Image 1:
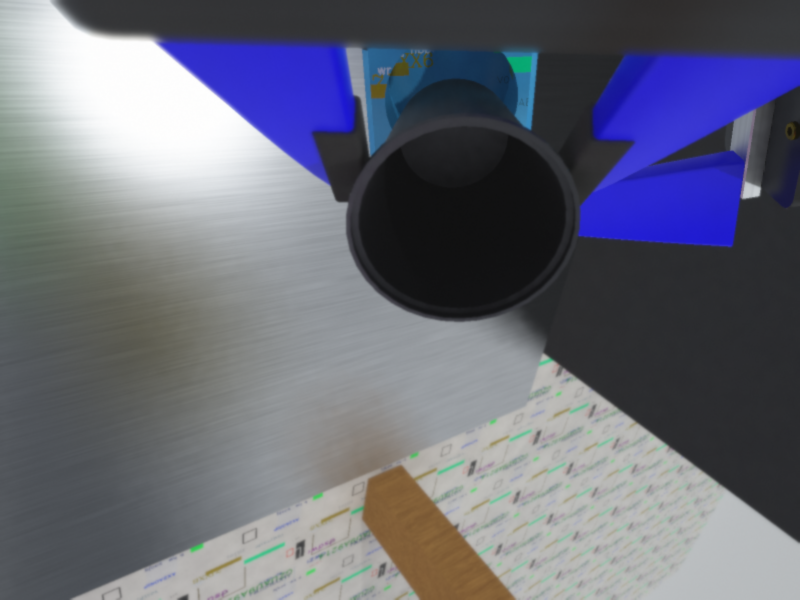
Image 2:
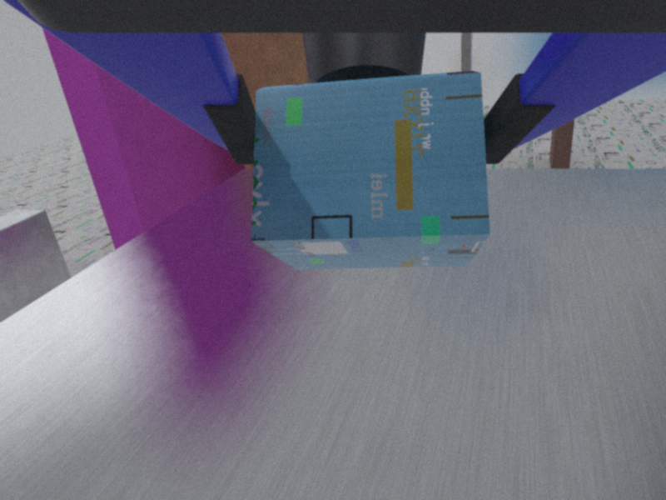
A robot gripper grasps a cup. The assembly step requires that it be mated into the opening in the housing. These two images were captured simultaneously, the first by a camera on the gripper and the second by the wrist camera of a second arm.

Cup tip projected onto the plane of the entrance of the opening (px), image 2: [364, 117]
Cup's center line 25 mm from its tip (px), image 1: [456, 175]
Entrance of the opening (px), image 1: [451, 101]
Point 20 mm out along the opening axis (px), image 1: [453, 127]
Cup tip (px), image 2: [364, 95]
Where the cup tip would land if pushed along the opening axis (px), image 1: [452, 127]
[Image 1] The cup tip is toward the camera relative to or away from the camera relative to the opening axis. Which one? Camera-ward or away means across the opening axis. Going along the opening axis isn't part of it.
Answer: Away
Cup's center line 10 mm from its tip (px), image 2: [364, 64]
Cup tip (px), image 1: [453, 137]
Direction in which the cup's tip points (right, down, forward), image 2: [0.00, 0.98, -0.19]
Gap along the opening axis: 6.9 mm
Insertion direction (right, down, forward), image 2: [0.00, 0.98, -0.18]
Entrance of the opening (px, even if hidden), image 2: [390, 116]
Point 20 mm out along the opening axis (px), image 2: [389, 53]
